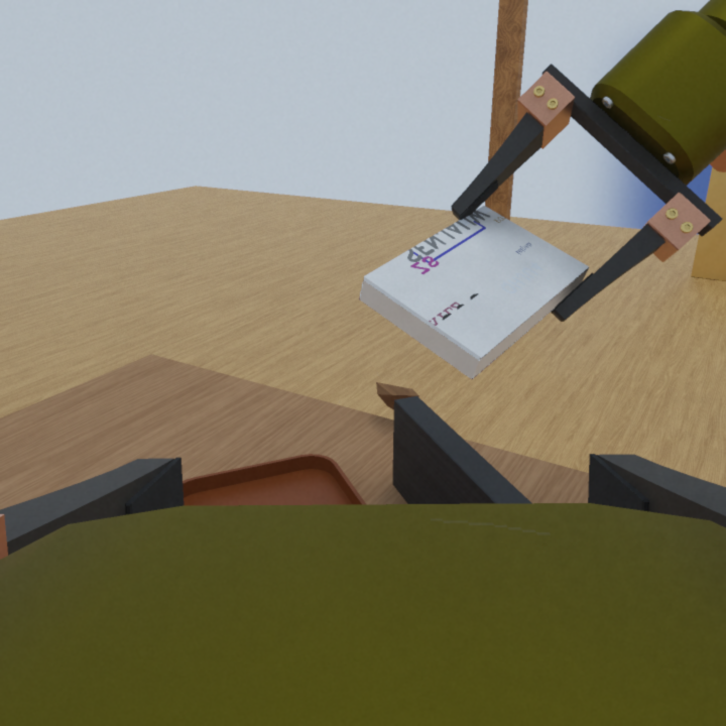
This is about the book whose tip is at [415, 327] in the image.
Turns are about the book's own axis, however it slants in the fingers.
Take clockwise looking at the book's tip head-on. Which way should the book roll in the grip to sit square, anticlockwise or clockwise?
Clockwise
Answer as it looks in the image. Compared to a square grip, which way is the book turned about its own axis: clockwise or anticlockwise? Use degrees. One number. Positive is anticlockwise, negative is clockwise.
15
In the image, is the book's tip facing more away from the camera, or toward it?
Toward
